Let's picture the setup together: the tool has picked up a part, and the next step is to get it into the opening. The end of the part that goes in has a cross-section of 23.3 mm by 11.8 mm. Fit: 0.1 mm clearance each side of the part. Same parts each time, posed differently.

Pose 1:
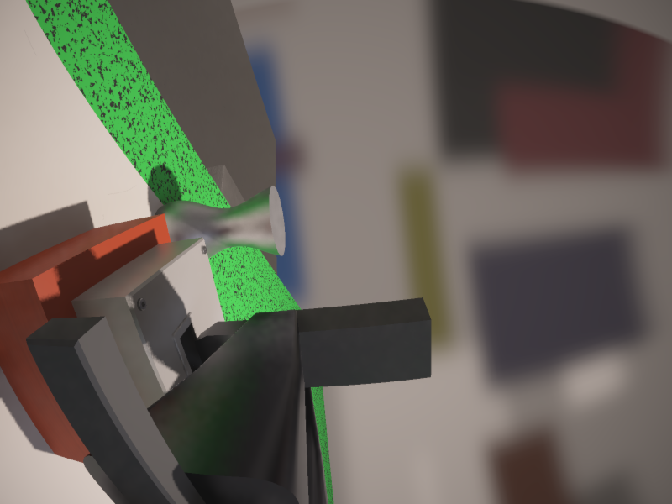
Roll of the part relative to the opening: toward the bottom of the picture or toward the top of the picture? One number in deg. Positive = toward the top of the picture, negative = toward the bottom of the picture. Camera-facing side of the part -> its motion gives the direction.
0

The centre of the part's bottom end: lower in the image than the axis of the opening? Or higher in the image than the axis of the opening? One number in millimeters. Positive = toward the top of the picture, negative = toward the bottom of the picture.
+1.4

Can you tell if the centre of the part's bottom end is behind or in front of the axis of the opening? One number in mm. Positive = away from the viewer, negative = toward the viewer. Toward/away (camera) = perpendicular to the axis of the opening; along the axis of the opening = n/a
+2.6

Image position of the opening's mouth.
(194, 354)

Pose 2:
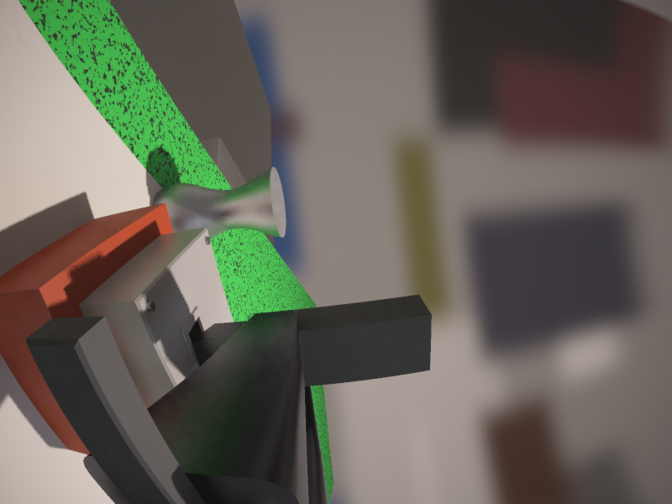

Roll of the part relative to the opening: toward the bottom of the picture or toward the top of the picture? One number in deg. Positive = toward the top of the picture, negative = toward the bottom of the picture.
+5

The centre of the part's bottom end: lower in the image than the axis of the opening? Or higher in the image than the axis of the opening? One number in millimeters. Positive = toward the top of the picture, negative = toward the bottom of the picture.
-2.9

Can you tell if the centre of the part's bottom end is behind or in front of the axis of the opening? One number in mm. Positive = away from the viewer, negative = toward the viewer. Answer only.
-4.5

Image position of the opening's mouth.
(202, 347)
